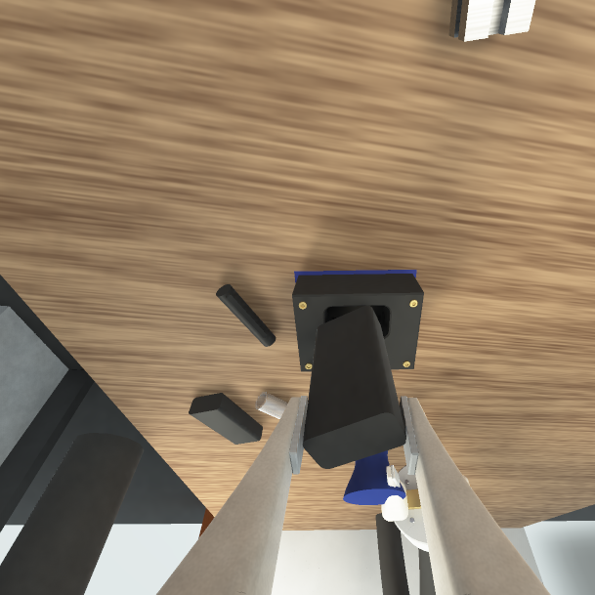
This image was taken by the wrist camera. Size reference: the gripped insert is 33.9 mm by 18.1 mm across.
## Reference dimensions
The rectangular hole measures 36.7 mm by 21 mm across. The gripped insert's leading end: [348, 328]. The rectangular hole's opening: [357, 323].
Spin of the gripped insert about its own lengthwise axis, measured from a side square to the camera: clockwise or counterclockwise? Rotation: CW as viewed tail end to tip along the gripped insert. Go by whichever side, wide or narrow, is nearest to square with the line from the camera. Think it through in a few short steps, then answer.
Across its tip, its midline runs from [322, 339] to [376, 316]
Square to the camera, that would run from [318, 330] to [378, 327]
So it's rolled about 23° counterclockwise
So: counterclockwise
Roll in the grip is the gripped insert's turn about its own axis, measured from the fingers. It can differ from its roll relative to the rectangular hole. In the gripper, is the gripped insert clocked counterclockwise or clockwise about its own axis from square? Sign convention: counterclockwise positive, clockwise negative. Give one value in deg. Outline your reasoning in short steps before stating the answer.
Across its tip, its midline runs from [322, 339] to [376, 316]
Square in the fingers, that would run from [318, 329] to [378, 327]
So it's rolled about 25° counterclockwise
So: 25
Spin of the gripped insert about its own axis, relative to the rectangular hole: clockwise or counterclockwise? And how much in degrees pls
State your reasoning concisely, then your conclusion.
Across its tip, its midline runs from [322, 339] to [376, 316]
Matched to the rectangular hole, that would run from [318, 329] to [378, 328]
So it's rolled about 25° counterclockwise
So: 25° counterclockwise
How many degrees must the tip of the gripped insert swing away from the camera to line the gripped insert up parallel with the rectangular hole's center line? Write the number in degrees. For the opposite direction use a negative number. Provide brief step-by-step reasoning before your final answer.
If it were straight, the gripped insert would be seen about 30° from end-on
It's seen about 31° from end-on
Its tail end leans 31 - 30 = 1° away from the camera, so its tip points towards the camera
So: 1
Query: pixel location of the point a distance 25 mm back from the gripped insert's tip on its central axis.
[350, 354]
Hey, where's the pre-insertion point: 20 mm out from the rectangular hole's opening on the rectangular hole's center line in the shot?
[359, 342]
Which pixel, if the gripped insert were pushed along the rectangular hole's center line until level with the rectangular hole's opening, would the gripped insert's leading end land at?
[348, 326]
